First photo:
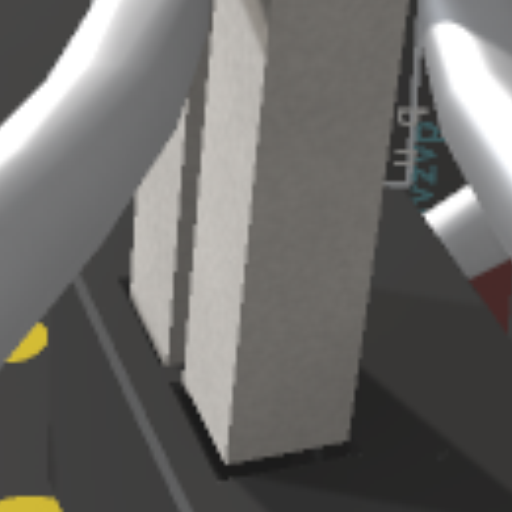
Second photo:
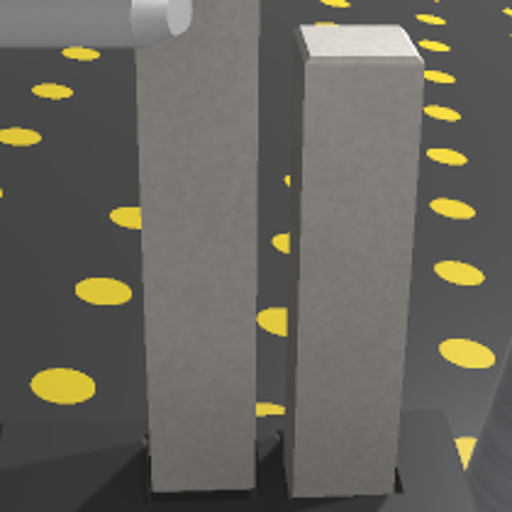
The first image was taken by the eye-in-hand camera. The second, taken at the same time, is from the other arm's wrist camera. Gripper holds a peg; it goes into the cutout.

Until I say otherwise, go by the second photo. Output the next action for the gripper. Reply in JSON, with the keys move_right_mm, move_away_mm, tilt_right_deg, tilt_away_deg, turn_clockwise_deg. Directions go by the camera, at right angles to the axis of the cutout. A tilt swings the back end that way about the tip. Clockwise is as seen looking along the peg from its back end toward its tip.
{"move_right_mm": -0.1, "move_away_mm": 0.0, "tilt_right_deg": 0, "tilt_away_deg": 0, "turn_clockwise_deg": 0}
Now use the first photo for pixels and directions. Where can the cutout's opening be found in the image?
(264, 418)
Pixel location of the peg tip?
(263, 416)
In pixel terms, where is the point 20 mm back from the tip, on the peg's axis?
(285, 218)
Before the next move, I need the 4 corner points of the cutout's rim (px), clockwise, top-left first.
(177, 386), (303, 364), (353, 450), (222, 475)
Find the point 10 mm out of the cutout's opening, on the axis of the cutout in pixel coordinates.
(274, 323)
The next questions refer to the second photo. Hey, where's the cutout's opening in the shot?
(200, 465)
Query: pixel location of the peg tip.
(201, 464)
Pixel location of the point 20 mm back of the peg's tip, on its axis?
(198, 287)
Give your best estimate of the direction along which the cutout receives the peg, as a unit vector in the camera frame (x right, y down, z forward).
[-0.01, 0.85, 0.52]
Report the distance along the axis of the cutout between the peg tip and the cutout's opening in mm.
0.2 mm
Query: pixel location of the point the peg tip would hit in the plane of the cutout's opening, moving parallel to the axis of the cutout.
(201, 465)
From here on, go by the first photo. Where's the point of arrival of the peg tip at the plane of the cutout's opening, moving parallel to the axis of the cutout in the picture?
(263, 417)
